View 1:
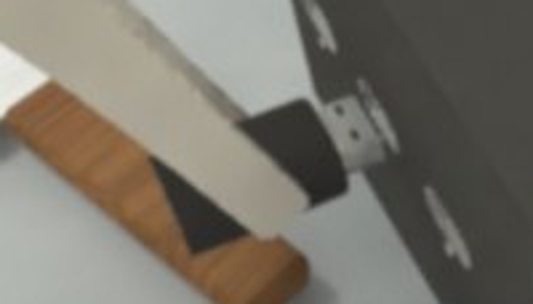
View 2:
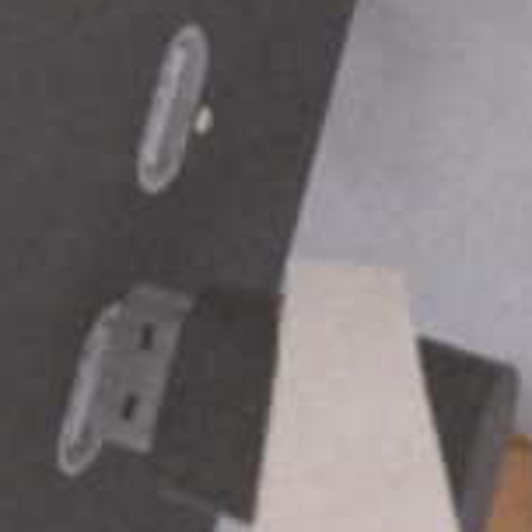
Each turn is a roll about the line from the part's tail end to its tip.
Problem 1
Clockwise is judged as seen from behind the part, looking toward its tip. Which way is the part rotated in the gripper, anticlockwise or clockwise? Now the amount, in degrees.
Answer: Clockwise, 20 deg

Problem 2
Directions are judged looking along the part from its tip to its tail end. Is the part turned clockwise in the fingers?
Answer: No

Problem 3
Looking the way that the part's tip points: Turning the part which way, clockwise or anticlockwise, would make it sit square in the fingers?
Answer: Anticlockwise

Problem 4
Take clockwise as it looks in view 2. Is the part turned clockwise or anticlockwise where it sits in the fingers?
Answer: Clockwise
